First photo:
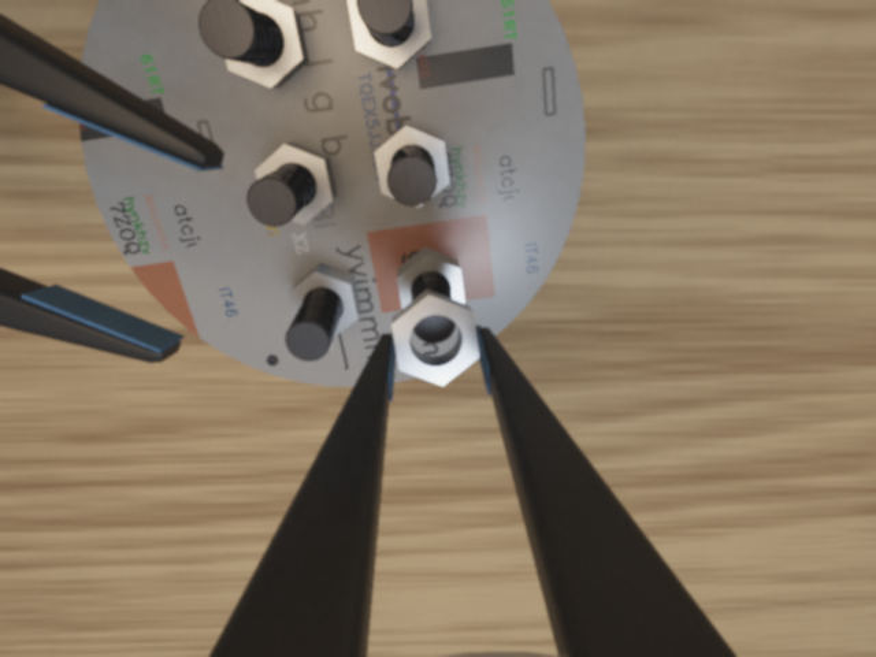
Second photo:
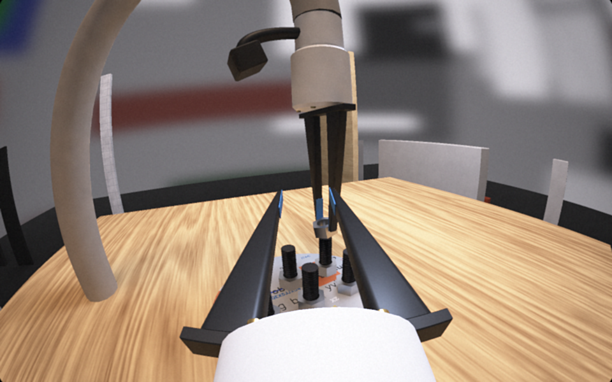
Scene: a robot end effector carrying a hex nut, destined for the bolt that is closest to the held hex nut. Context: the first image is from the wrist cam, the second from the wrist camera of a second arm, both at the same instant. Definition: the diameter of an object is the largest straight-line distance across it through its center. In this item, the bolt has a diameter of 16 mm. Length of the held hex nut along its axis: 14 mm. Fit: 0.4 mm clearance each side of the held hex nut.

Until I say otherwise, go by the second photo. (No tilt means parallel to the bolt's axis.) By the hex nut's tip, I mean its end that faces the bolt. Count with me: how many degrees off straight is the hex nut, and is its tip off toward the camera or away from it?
4 degrees, away from the camera.
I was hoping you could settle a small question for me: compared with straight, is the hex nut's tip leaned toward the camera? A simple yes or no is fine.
No
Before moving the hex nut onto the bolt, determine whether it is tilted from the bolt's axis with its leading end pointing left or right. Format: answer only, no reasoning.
Right
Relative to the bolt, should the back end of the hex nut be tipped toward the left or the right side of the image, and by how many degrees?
Toward the right side, 11 degrees
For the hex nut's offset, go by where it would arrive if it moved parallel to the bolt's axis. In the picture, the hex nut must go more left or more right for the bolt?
More left
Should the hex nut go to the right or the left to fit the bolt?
It should go to the left.
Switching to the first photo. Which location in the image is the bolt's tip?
(433, 324)
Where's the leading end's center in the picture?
(433, 332)
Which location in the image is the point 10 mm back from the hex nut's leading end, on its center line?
(435, 338)
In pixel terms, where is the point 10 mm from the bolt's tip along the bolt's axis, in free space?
(434, 335)
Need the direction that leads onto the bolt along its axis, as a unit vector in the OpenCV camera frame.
[-0.03, -0.40, 0.92]
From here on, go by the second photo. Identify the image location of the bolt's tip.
(325, 236)
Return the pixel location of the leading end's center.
(326, 232)
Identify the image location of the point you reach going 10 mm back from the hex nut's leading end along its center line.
(324, 225)
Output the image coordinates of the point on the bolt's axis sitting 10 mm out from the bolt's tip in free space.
(325, 228)
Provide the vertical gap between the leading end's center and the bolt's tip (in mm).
5 mm
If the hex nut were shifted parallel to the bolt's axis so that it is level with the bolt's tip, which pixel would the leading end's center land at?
(326, 236)
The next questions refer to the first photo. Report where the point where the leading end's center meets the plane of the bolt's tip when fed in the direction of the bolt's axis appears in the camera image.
(433, 327)
